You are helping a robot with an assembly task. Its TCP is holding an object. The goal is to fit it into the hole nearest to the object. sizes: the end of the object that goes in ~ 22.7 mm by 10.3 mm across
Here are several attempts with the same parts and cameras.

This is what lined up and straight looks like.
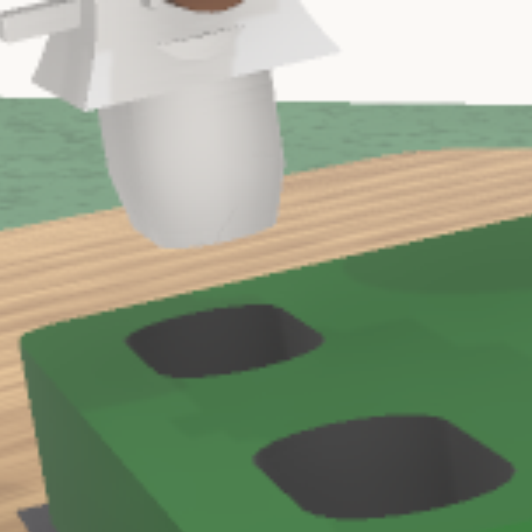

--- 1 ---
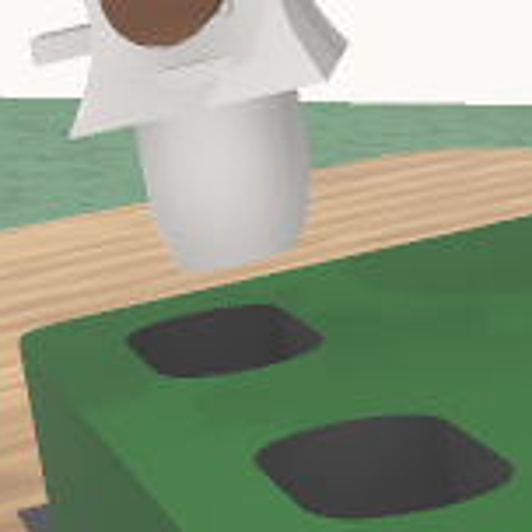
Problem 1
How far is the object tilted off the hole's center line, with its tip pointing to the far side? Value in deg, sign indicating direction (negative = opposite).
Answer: -2
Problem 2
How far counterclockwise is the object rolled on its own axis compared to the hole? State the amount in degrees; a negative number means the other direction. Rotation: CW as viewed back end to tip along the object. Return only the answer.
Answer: -17
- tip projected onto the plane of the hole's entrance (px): (256, 332)

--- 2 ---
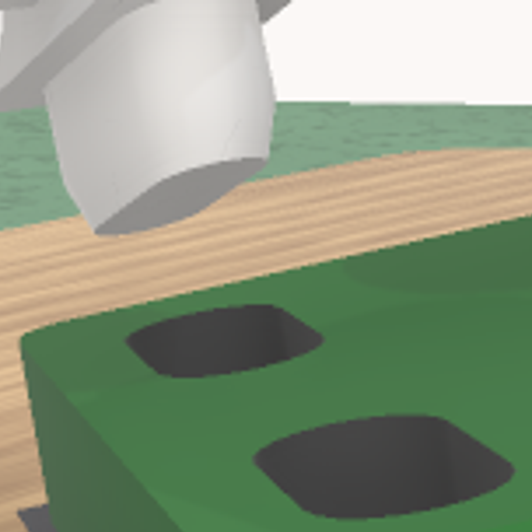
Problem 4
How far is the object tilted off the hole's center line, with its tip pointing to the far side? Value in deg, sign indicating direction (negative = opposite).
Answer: -20
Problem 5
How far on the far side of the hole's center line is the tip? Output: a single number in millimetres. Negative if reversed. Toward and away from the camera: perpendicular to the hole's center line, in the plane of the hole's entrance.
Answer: -3.5
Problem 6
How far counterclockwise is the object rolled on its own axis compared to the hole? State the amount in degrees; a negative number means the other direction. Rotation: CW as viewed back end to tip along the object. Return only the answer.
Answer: 16
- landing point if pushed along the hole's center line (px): (203, 353)
